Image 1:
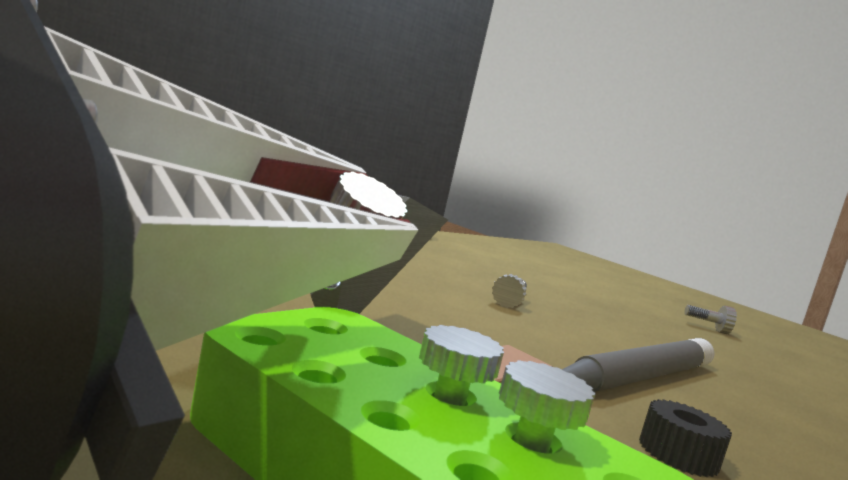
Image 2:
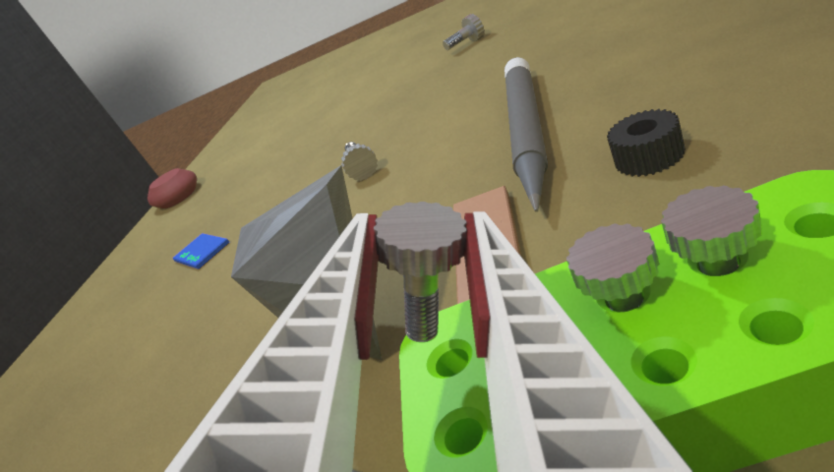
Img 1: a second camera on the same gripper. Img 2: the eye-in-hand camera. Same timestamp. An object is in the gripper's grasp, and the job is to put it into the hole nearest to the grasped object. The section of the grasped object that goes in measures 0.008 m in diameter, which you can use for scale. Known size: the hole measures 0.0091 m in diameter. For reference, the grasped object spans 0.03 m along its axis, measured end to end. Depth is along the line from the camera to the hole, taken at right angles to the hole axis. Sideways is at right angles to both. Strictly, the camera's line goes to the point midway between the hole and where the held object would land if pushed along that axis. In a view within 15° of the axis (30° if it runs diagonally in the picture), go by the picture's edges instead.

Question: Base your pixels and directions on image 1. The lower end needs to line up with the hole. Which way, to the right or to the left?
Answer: right
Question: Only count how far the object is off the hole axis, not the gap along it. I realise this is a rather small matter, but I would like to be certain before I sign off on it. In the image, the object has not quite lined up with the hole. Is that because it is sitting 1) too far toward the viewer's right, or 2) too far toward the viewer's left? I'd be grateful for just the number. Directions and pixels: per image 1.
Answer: 2
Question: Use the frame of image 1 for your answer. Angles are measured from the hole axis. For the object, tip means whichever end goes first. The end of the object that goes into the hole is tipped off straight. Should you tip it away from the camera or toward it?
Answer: toward
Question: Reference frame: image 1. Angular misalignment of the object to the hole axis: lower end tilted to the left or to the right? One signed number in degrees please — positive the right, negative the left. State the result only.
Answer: -15.5
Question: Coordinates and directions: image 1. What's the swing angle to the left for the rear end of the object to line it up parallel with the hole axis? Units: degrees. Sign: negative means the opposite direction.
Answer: 15.5
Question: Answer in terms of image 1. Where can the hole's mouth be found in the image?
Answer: [326, 325]
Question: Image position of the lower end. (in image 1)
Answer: [324, 280]
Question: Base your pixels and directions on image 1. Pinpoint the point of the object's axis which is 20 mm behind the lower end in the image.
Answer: [356, 224]
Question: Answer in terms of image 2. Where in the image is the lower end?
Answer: [421, 331]
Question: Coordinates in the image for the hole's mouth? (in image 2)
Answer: [449, 358]
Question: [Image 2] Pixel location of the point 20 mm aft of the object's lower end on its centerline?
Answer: [420, 263]
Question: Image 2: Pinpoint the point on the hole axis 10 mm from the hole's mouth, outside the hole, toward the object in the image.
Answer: [433, 331]
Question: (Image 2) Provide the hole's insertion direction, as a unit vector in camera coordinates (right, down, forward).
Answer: [0.42, 0.76, 0.50]
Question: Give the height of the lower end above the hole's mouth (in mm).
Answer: 13
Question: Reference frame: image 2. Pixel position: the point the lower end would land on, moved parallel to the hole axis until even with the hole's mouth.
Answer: [443, 367]
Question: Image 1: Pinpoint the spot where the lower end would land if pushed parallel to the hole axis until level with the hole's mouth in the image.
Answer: [315, 324]
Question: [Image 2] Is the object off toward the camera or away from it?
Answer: toward
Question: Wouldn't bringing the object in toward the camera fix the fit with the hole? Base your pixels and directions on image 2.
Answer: No
